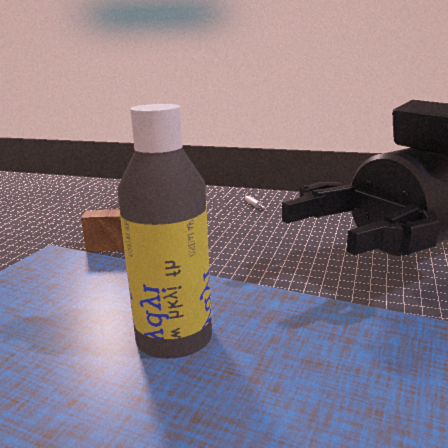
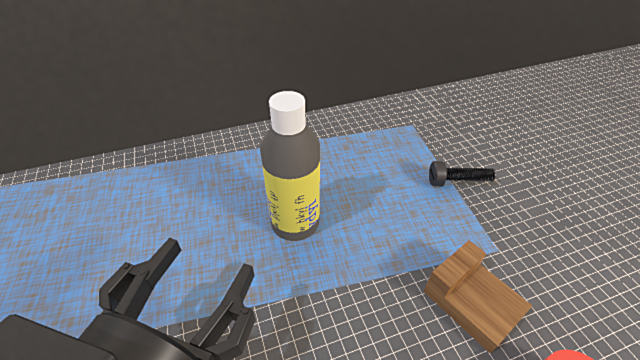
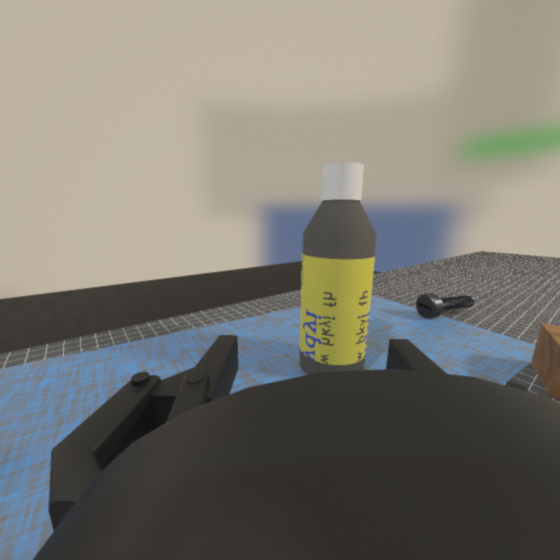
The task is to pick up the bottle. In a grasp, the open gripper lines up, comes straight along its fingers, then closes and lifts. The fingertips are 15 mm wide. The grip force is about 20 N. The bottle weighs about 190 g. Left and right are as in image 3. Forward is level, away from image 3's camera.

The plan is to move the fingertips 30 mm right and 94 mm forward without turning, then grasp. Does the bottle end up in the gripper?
Yes
